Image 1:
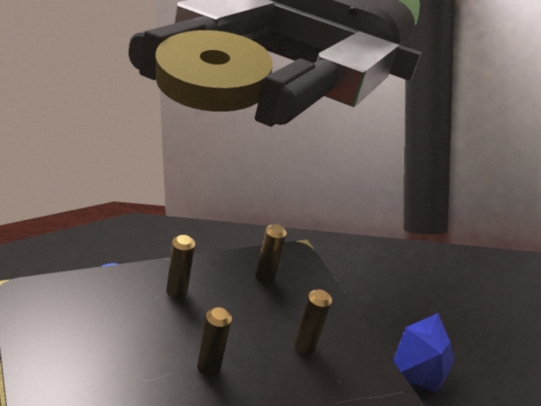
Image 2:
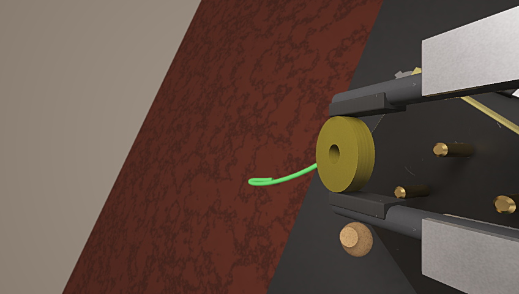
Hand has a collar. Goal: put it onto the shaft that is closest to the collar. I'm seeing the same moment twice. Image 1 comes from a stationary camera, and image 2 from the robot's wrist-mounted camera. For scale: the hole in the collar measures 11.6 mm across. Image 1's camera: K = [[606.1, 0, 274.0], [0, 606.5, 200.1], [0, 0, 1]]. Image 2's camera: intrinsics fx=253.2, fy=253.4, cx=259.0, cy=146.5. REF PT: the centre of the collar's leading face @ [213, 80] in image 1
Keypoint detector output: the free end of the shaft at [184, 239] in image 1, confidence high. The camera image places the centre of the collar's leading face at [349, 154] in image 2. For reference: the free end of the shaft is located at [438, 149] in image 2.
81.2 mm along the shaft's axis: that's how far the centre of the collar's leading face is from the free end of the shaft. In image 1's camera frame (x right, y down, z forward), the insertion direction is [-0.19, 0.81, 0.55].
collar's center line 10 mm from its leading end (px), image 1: [215, 57]
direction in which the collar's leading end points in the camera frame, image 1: [-0.12, 0.75, 0.65]
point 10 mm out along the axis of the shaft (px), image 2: [429, 149]
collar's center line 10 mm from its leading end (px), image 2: [334, 154]
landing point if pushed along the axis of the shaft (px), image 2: [437, 154]
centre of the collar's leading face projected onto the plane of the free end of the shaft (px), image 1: [189, 242]
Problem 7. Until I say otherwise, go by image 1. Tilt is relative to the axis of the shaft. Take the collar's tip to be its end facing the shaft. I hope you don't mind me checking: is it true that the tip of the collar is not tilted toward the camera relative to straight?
Yes
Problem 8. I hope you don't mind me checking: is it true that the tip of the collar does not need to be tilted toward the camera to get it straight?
No
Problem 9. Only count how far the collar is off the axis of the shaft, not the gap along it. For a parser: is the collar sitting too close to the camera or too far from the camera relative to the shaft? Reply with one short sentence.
It is too close to the camera.
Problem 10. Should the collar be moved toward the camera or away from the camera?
away from the camera
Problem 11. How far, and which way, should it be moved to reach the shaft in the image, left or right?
3 mm left
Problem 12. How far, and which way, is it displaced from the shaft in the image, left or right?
3 mm right
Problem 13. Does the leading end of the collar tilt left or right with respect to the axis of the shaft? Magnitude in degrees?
right, 4 degrees
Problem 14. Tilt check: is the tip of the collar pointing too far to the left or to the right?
right
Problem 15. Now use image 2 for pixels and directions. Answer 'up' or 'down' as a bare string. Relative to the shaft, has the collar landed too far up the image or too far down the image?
down
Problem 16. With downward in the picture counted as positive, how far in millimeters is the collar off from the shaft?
+3 mm
